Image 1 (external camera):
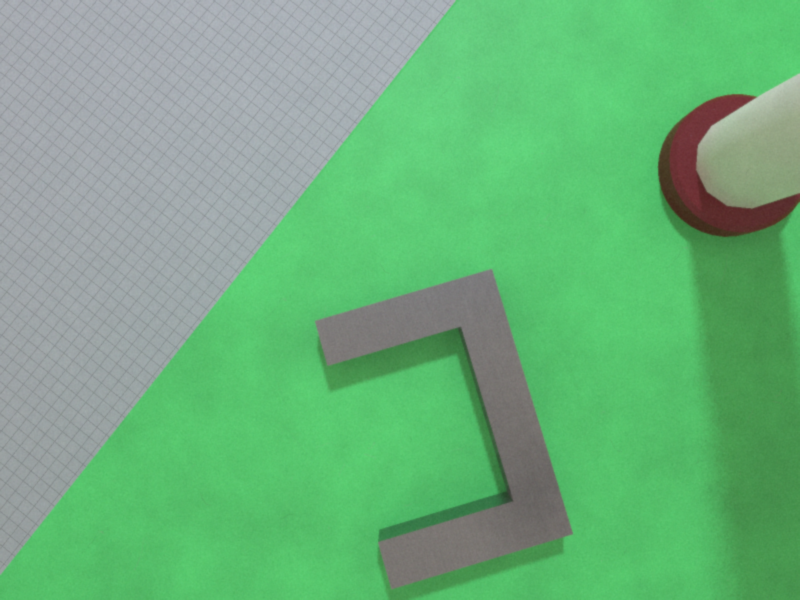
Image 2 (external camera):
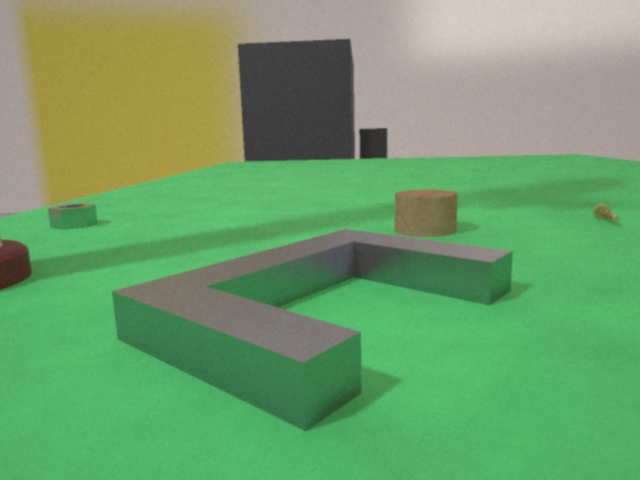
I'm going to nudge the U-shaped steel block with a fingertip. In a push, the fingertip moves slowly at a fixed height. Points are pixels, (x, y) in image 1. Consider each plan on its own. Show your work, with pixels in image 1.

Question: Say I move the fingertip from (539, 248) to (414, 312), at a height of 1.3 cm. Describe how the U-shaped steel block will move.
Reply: Center of mass: (462, 417)
Looking along the push, its line passes 7.3 cm right of the center of mass.
Pushing on the right turns it counterclockwise.
Answer: It slides, and turns counterclockwise by about 25° (seen from above).

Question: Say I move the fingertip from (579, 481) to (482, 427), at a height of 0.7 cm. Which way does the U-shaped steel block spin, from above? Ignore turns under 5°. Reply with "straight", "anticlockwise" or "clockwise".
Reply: Center of mass: (462, 417)
The line of the push goes through the center of mass.
The fingertip meets that side 45° from head-on, so it slides along it, and the force ends up left of the center of mass.
That turns it clockwise.
Answer: clockwise

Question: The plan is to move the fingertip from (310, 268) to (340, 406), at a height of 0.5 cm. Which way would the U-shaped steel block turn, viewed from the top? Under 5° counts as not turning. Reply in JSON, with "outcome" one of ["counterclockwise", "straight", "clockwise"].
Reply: Center of mass: (462, 417)
Looking along the push, its line passes 7.4 cm right of the center of mass.
Pushing on the right turns it counterclockwise.
Answer: {"outcome": "counterclockwise"}

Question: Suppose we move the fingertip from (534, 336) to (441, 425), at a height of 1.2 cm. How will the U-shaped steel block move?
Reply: Center of mass: (462, 417)
Looking along the push, its line passes 0.5 cm right of the center of mass.
Pushing on the right turns it counterclockwise.
Answer: It slides, and turns counterclockwise by about 10° (seen from above).

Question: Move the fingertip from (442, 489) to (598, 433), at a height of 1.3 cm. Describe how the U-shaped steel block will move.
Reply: Center of mass: (462, 417)
Looking along the push, its line passes 3.8 cm right of the center of mass.
Pushing on the right turns it counterclockwise.
Answer: It slides, and turns counterclockwise by about 35° (seen from above).
